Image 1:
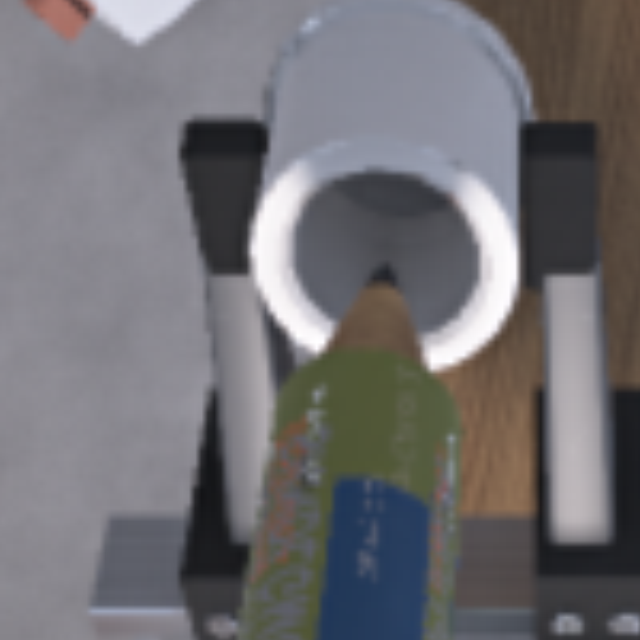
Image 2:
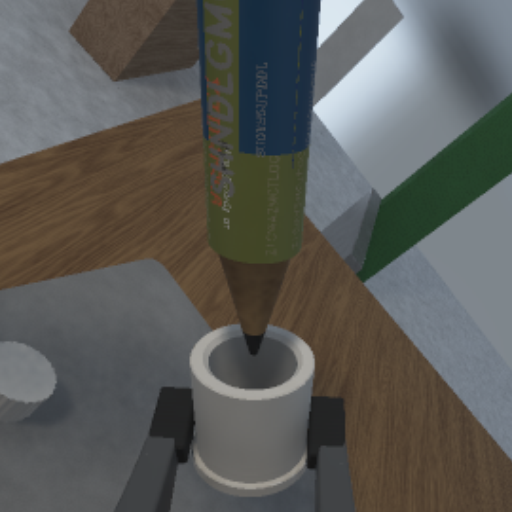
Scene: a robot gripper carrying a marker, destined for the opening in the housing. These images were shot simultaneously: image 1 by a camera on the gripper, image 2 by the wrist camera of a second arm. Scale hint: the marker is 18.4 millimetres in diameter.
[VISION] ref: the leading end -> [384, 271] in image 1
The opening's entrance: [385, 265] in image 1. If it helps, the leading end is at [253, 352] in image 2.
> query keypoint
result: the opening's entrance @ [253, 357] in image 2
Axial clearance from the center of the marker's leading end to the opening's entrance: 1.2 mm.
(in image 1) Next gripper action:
It's lined up and straight, so guide it straight in.

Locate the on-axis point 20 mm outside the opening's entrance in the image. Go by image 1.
[374, 373]

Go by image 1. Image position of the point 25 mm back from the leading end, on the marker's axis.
[370, 409]

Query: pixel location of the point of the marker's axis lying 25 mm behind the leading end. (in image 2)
[255, 254]

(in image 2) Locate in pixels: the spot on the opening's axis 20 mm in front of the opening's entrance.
[254, 281]

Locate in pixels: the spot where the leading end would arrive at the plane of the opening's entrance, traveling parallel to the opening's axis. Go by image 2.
[253, 357]

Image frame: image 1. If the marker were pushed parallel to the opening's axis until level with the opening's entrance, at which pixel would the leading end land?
[385, 265]
